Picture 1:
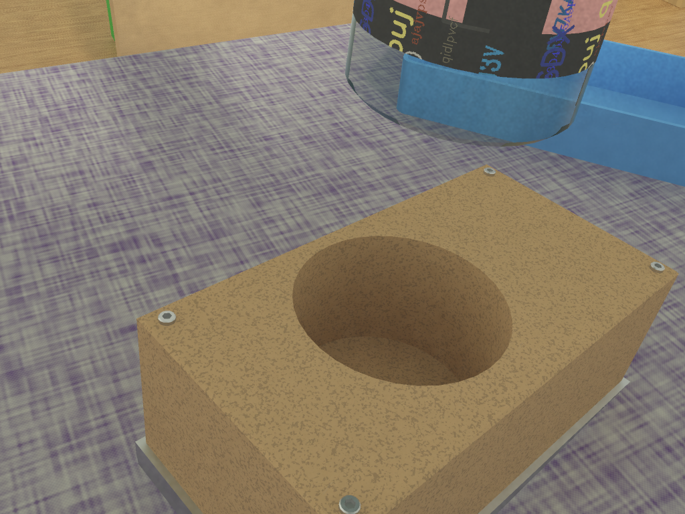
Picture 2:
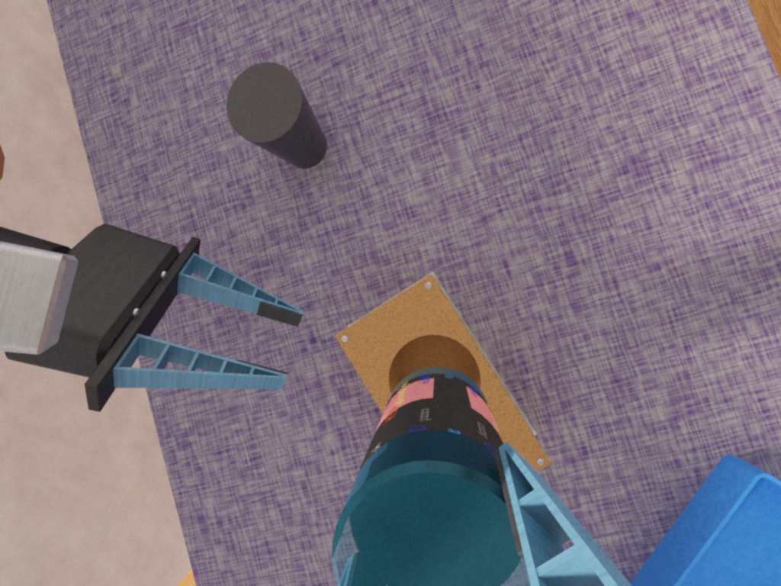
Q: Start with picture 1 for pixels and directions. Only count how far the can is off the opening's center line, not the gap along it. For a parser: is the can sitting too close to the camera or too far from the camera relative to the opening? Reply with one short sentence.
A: It is too far from the camera.

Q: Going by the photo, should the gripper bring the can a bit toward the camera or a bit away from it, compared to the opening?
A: A bit toward the camera, 3.6 mm.

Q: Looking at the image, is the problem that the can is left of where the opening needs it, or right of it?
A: It's right of it.
